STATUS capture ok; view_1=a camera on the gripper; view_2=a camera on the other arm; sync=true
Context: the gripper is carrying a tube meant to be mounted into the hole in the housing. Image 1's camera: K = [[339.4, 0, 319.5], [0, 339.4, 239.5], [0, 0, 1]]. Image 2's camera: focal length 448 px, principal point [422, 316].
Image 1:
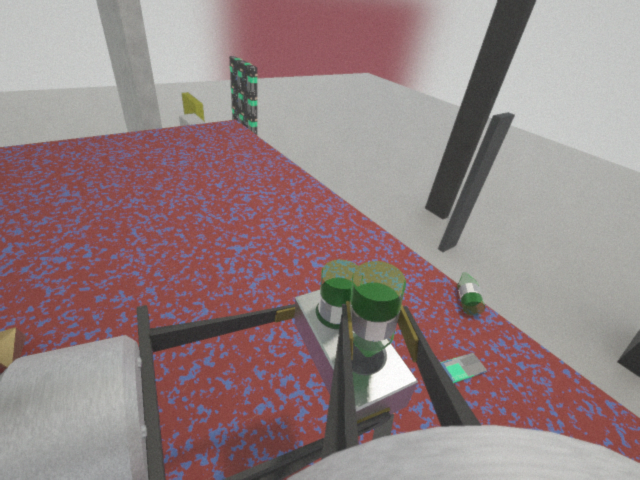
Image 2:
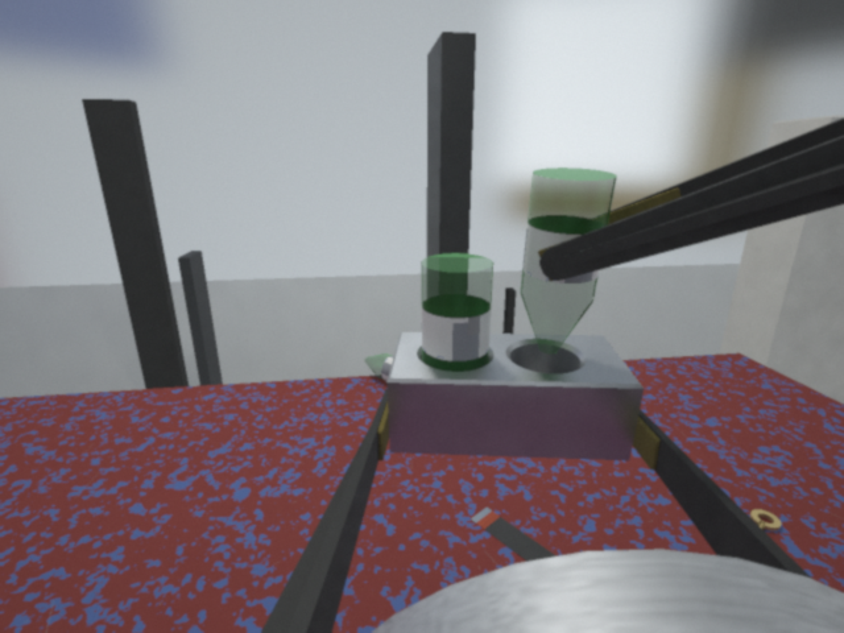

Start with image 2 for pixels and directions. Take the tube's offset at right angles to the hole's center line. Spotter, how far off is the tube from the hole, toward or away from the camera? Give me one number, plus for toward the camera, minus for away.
-2 mm
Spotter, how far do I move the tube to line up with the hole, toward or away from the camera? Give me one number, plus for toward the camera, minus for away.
+2 mm
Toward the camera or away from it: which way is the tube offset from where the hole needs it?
Away
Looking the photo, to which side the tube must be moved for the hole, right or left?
Left
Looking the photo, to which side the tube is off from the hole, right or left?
Right
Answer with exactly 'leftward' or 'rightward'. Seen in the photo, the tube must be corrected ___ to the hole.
leftward
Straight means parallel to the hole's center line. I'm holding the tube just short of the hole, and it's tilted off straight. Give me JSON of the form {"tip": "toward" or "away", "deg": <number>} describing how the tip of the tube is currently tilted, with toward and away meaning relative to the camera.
{"tip": "away", "deg": 4}
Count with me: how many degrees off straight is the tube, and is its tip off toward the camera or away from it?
4 degrees, away from the camera.
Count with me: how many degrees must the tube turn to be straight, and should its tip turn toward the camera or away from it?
4 degrees, toward the camera.
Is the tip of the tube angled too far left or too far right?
Too far left
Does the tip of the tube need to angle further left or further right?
Further right
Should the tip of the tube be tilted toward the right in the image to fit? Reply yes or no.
yes
